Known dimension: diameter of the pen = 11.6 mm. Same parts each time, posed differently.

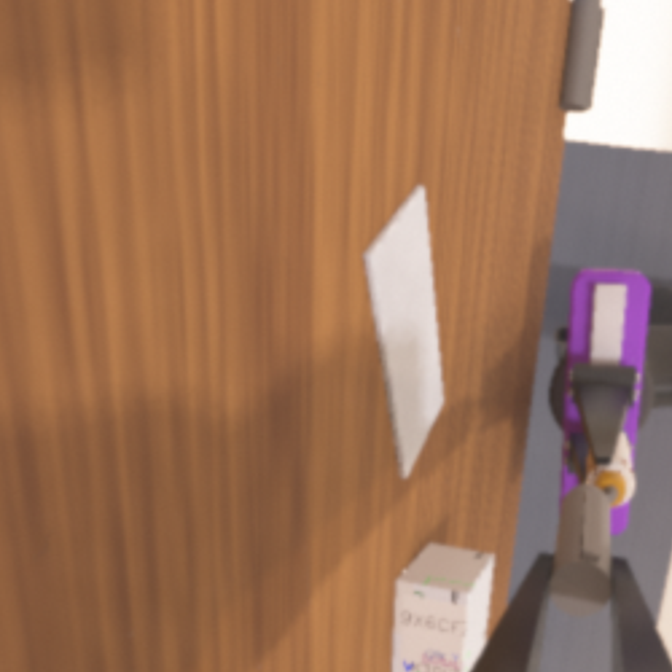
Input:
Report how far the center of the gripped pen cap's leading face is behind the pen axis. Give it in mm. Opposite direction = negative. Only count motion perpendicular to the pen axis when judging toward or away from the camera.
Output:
1
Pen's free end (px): (610, 498)

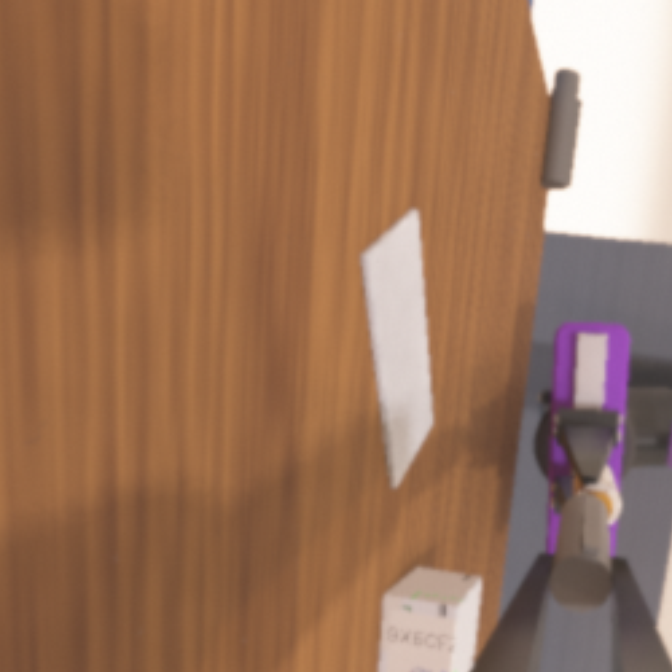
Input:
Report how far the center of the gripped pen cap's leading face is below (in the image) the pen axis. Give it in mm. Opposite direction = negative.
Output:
-1
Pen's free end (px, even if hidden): (598, 514)

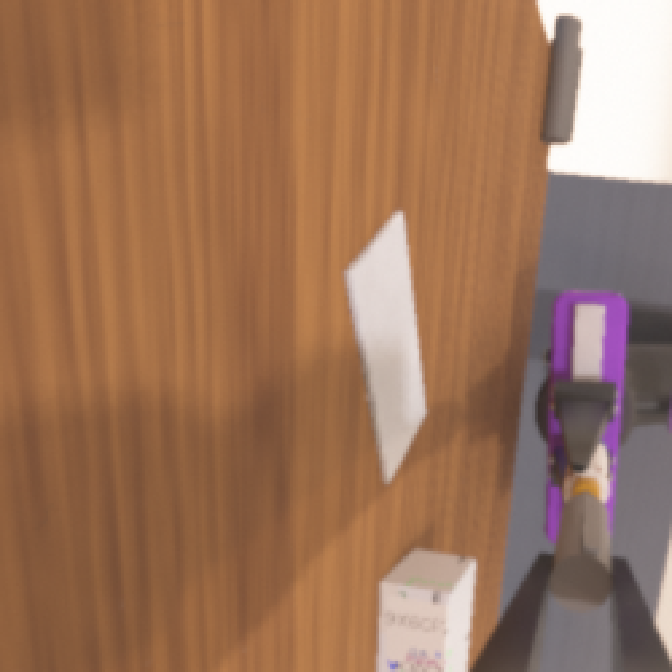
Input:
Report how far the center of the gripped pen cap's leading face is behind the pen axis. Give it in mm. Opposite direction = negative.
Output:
0
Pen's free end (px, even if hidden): (585, 503)

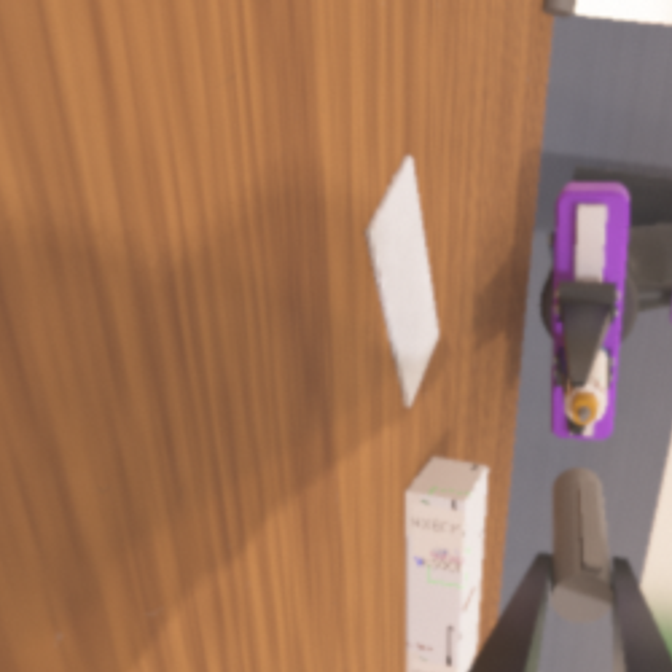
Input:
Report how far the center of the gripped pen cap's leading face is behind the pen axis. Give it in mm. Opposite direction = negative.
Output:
2
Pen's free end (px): (583, 418)

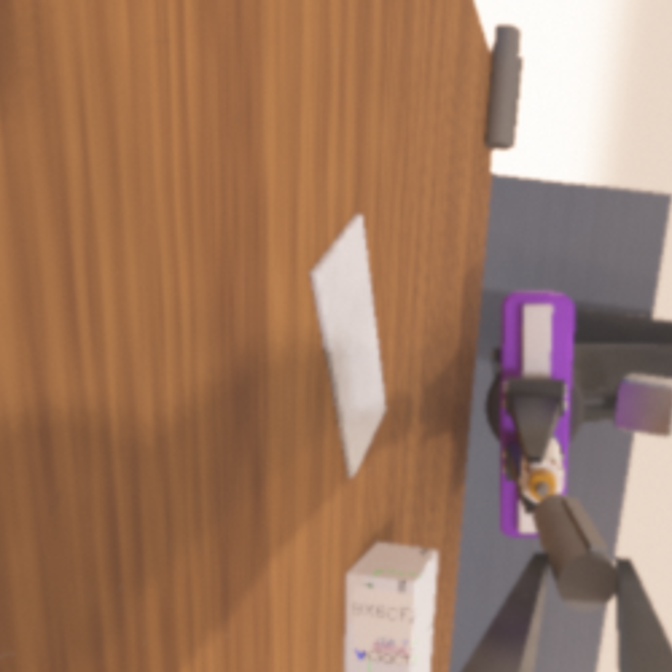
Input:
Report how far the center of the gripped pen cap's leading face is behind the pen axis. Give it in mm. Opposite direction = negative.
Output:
0
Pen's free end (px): (542, 492)
